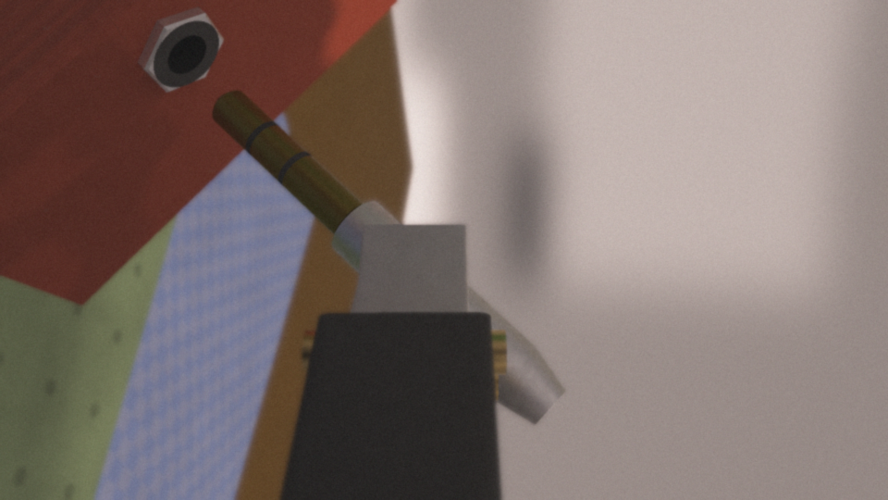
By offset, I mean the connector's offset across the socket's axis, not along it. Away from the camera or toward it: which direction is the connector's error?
Away from the camera.
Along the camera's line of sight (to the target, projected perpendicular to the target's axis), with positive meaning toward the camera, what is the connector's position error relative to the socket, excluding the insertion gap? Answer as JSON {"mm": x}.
{"mm": -2}
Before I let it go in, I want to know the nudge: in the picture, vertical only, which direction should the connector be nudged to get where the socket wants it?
Up
